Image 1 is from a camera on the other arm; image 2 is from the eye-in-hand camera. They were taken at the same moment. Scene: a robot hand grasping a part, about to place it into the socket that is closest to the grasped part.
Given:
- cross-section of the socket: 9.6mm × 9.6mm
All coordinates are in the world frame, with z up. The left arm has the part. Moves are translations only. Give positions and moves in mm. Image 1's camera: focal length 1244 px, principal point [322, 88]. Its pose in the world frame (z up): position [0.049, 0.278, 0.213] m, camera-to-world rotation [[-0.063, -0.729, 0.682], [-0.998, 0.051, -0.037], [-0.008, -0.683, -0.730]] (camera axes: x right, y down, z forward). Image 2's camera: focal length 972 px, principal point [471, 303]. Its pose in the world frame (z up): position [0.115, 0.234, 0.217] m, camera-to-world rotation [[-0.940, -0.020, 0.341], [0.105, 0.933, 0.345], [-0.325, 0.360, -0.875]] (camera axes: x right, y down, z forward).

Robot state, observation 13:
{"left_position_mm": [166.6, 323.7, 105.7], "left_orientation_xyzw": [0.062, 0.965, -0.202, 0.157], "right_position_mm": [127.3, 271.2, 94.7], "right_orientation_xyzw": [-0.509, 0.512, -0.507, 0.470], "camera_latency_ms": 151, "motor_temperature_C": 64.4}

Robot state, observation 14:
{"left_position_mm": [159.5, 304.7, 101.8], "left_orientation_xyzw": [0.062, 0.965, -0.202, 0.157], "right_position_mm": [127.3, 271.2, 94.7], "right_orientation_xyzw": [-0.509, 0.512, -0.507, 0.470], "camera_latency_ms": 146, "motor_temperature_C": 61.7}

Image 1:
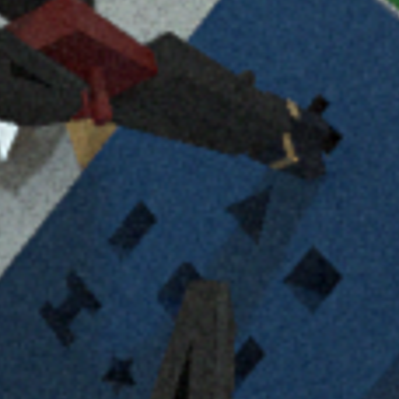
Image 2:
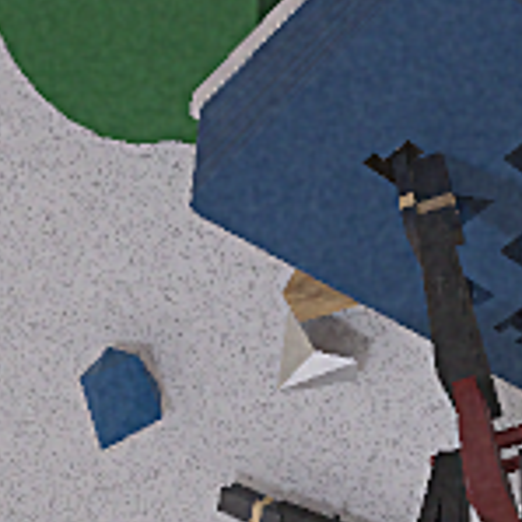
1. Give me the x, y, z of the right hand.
[127.3, 271.2, 94.7]
